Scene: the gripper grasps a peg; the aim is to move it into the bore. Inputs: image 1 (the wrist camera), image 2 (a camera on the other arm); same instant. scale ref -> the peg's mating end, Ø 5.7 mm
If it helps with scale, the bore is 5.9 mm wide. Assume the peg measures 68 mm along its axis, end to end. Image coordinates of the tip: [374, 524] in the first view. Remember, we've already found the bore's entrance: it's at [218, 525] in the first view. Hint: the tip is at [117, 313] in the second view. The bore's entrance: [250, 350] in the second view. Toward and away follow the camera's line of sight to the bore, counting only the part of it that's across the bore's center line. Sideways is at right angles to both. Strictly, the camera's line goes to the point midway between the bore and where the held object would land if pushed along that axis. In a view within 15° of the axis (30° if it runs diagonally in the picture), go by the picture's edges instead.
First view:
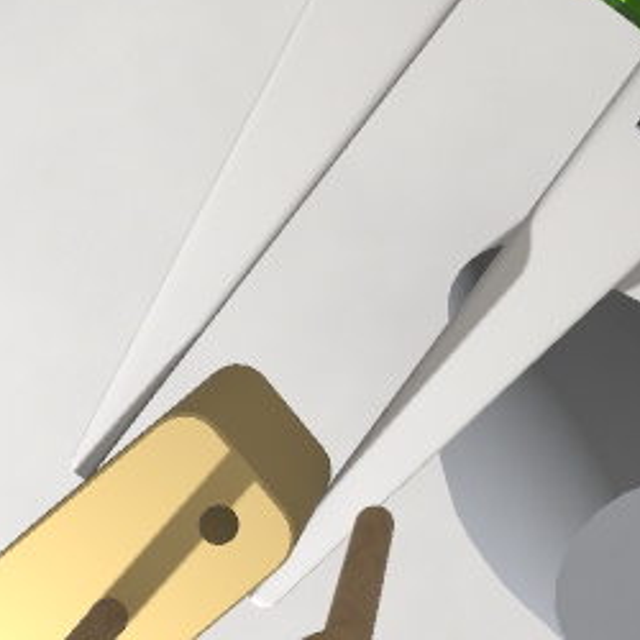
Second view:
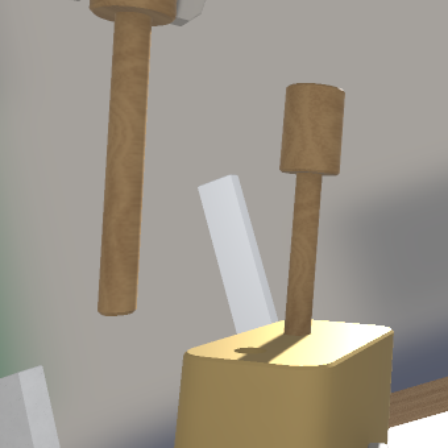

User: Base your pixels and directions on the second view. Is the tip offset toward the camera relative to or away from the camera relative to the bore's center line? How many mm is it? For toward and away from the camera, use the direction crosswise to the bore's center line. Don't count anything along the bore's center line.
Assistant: 10.3 mm toward
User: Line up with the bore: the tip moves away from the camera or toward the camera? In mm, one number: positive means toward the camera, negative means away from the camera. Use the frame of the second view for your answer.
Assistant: -10.3
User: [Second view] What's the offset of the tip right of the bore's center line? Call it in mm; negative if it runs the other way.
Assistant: -22.0
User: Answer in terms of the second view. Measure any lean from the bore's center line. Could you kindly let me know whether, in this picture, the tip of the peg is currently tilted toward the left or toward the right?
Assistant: The tip is tilted toward the right.
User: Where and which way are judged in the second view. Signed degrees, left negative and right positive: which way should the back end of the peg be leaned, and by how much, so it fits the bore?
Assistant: +3.0°
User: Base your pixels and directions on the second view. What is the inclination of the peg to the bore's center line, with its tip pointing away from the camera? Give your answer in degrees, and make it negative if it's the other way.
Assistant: 1.0
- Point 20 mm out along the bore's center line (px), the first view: [178, 579]
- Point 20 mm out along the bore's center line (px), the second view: [260, 240]
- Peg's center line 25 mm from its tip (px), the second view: [125, 157]
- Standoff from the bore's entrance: 8.0 mm
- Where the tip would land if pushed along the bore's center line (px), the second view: [111, 365]
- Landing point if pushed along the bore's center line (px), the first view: [382, 504]
